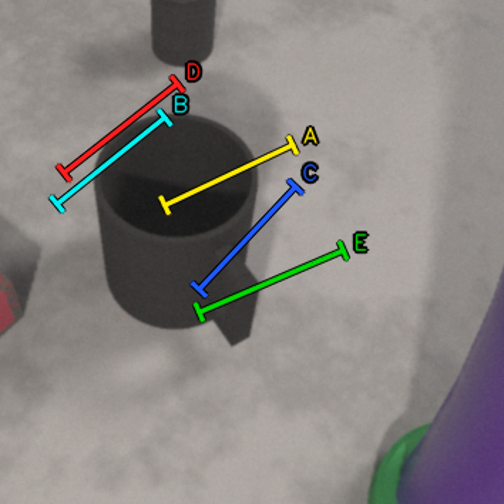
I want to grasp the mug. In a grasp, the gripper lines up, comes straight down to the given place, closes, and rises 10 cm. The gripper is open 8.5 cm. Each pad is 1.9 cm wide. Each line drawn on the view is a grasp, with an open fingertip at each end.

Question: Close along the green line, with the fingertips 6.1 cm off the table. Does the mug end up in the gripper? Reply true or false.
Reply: true
